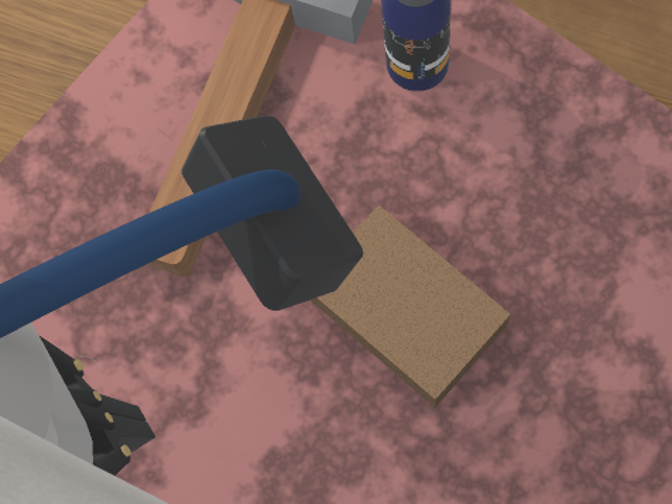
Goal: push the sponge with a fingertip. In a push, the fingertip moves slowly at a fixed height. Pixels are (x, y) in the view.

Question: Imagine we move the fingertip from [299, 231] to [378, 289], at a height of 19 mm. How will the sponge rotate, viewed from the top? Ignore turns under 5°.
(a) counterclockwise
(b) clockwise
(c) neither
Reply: c
